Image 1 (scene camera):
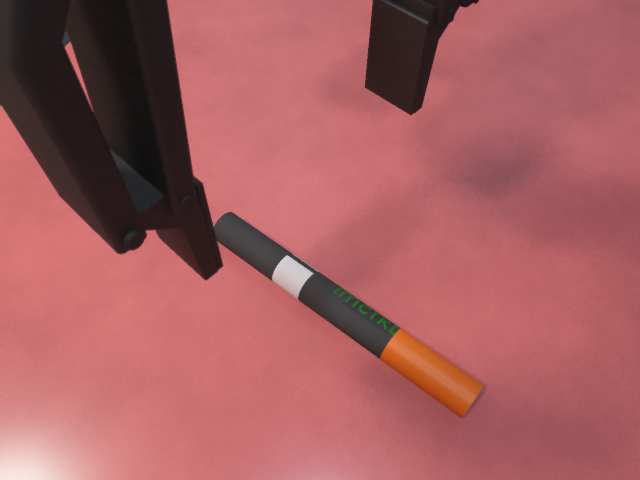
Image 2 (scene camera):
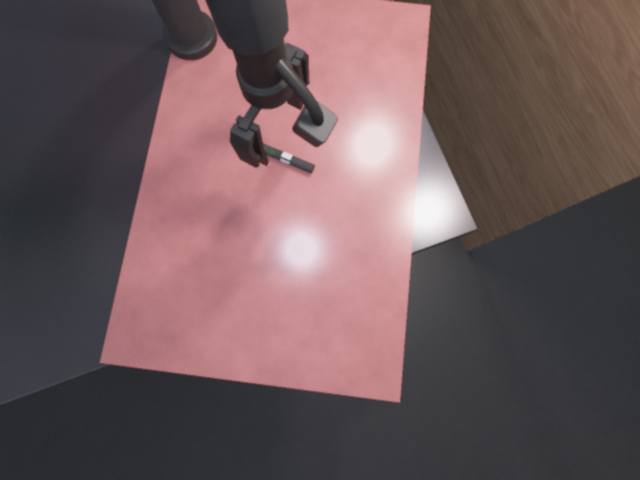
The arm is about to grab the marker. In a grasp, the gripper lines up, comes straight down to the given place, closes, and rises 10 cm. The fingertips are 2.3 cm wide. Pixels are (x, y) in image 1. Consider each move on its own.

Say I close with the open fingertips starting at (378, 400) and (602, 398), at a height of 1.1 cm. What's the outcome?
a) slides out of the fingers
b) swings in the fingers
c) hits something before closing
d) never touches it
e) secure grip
a

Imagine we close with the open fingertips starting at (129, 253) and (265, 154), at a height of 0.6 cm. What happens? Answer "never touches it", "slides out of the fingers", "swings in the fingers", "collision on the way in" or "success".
never touches it

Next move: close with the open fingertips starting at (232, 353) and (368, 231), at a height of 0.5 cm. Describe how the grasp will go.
It's held firmly, and lifts cleanly.
